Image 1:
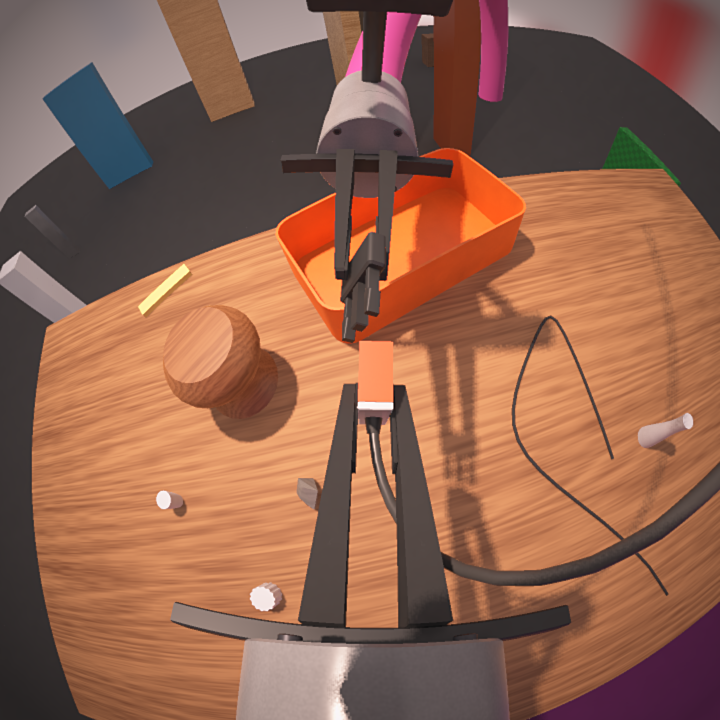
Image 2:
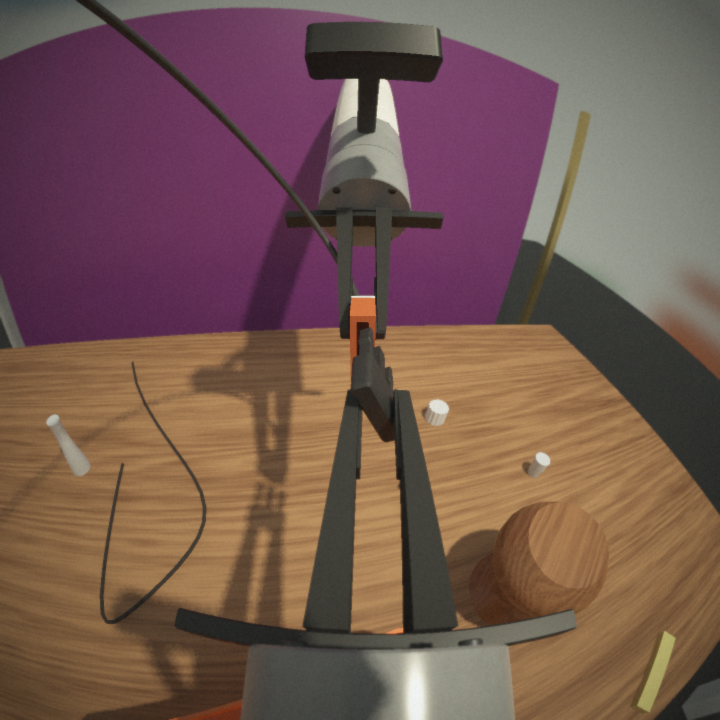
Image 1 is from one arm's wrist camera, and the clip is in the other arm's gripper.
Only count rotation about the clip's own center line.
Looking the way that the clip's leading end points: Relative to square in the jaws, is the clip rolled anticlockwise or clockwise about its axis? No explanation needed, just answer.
anticlockwise
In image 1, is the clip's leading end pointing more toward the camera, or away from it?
toward
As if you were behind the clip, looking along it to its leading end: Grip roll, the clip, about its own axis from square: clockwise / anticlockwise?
anticlockwise
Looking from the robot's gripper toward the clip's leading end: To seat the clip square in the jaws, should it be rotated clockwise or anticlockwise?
clockwise
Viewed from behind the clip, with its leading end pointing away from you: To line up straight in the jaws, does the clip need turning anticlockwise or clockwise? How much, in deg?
clockwise, 23°
